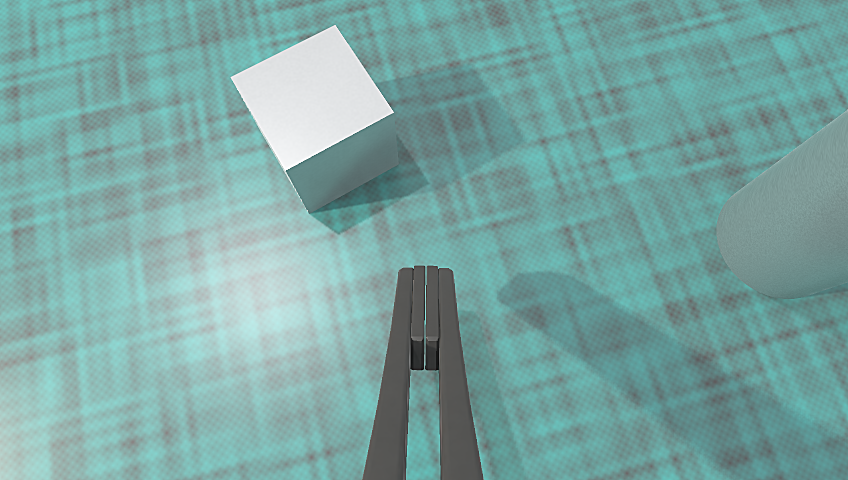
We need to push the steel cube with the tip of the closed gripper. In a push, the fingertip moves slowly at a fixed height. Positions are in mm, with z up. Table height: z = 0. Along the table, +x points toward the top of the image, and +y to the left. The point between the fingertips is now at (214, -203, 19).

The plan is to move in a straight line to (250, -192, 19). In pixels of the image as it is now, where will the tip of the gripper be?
(376, 118)

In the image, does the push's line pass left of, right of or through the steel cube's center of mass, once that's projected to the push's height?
Right of it

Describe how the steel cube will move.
It slides, and turns counterclockwise by about 20° (seen from above).

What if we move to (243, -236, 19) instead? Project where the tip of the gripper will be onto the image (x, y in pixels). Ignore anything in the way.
(579, 147)

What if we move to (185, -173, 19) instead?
(265, 432)

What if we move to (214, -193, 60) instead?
(356, 203)

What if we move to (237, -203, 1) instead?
(425, 203)
